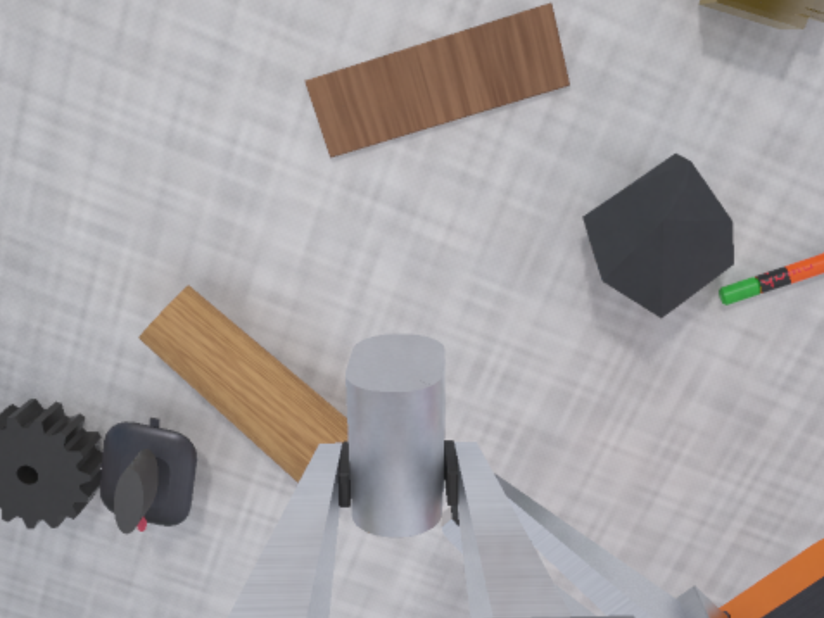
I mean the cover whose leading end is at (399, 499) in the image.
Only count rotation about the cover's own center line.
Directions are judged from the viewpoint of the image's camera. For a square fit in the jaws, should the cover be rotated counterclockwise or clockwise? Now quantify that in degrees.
Counterclockwise, 5°
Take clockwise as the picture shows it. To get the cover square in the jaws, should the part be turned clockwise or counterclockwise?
Counterclockwise
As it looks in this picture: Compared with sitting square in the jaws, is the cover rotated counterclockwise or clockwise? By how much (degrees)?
Clockwise, 5°
